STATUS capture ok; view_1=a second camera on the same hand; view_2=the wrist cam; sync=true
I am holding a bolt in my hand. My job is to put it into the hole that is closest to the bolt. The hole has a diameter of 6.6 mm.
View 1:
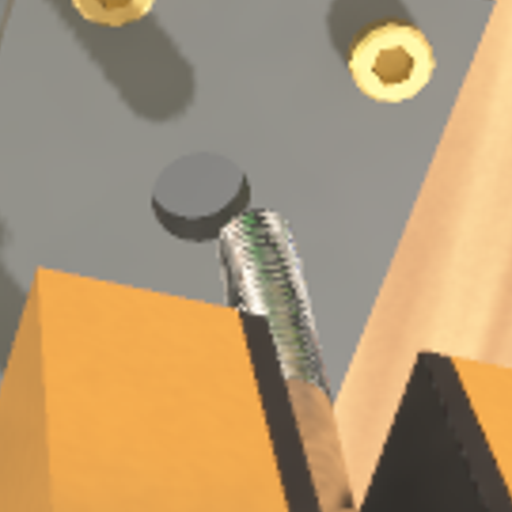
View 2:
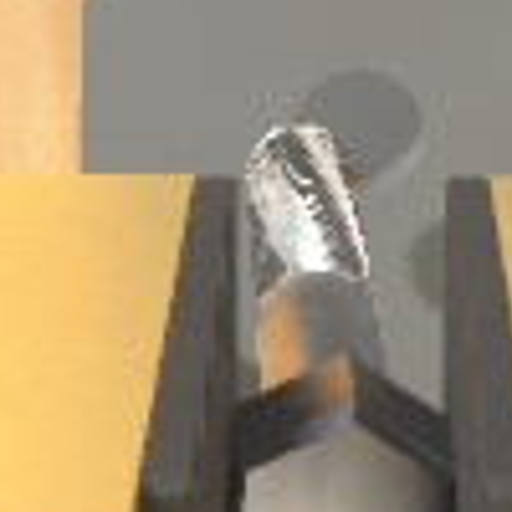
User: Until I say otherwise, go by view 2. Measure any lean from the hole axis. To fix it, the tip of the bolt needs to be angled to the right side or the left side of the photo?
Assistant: It needs to be angled to the right side.
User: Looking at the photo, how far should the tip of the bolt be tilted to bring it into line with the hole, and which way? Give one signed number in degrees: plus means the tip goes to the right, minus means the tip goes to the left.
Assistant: 3.5°
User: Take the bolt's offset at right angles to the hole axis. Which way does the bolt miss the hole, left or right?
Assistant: left
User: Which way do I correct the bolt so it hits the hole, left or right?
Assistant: right
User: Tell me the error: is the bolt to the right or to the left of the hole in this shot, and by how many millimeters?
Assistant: To the left, 3.0 millimeters
